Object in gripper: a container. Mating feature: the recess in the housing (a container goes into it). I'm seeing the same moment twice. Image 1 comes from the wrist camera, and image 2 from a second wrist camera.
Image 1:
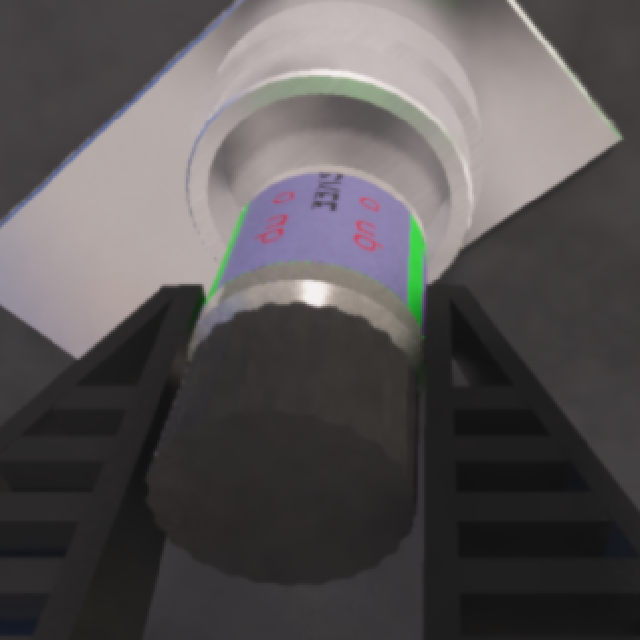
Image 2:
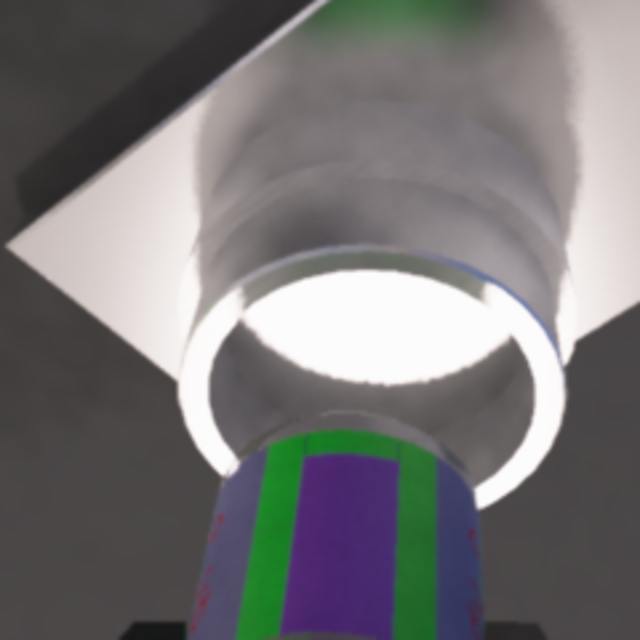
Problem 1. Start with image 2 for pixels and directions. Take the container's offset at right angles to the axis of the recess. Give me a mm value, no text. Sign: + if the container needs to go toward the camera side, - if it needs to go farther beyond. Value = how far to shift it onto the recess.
1

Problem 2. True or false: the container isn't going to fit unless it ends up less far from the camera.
True

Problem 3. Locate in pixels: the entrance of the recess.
[372, 401]

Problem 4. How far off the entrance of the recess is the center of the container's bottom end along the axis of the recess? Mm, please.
8 mm

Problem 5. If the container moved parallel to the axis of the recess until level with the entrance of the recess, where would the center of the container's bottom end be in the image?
[357, 407]

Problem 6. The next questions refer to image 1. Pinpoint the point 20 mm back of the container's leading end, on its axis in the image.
[310, 357]

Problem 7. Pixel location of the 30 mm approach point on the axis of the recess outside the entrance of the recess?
[294, 375]

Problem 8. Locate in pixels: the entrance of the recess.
[330, 206]

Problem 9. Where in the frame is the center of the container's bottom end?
[333, 238]

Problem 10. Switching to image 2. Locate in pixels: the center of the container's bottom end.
[350, 486]

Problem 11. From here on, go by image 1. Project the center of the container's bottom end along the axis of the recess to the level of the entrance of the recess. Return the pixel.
[340, 201]

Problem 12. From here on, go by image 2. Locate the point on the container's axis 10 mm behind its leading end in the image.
[341, 599]

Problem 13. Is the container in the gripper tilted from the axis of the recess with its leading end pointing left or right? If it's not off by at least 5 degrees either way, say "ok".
ok

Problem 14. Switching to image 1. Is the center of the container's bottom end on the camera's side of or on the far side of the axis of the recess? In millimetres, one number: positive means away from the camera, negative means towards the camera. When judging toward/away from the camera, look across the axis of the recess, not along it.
-1

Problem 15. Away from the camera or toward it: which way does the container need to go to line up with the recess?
away

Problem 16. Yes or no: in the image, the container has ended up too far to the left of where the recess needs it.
No
